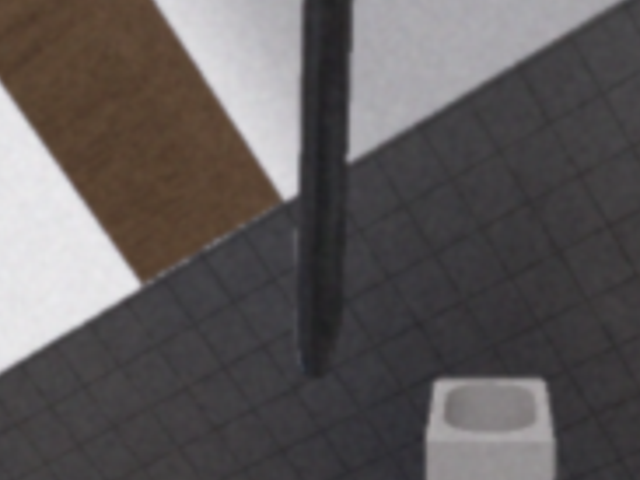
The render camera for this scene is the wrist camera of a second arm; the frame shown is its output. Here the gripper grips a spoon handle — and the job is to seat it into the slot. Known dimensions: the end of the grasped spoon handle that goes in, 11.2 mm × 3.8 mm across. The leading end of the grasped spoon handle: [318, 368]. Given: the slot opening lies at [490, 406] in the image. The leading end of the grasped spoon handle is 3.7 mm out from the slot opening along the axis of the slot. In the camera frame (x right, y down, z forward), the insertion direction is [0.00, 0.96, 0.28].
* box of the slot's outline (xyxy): [443, 382, 537, 432]
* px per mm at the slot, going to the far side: 3.1
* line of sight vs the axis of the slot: 72 degrees
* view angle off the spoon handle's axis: 74 degrees
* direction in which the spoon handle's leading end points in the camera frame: [-0.07, 0.96, 0.28]
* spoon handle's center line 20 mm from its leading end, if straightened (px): [309, 164]
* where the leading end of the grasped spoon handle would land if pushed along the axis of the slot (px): [319, 404]
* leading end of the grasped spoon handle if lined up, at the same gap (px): [490, 369]
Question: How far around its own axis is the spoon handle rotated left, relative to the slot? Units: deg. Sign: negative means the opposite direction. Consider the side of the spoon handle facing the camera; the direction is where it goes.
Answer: 0
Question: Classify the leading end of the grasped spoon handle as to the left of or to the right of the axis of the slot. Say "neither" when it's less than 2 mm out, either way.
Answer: left
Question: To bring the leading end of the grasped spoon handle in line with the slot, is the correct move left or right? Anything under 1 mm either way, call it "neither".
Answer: right
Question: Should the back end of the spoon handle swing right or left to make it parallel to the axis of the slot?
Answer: left
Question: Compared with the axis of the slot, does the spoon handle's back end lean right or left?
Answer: right
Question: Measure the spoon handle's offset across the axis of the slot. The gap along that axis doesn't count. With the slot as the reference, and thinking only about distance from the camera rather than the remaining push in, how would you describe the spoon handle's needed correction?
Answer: Closer to the camera
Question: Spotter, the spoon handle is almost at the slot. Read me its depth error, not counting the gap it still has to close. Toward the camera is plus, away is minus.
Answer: -2 mm
